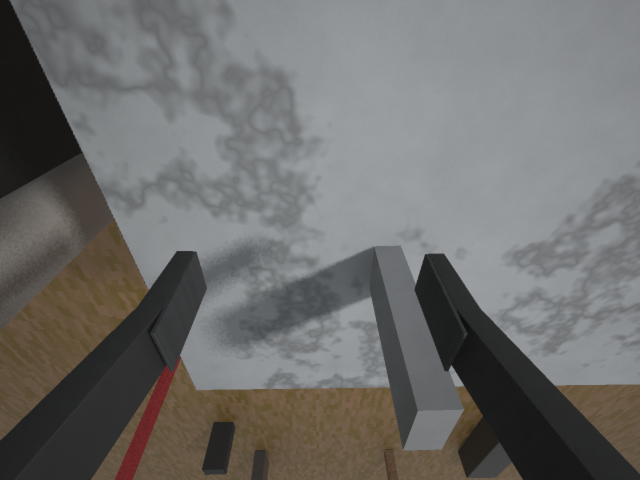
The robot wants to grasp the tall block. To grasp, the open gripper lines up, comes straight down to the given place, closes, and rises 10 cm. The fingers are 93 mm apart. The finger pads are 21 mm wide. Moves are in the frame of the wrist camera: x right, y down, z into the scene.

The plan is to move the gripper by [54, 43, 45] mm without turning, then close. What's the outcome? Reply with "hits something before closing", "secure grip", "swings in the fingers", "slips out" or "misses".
secure grip

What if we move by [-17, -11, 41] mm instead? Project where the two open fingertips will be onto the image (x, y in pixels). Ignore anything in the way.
[200, 243] and [364, 245]

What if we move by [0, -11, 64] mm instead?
[241, 243] and [386, 245]

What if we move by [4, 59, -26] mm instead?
[182, 453] and [454, 451]

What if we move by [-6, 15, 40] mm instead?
[219, 289] and [385, 290]
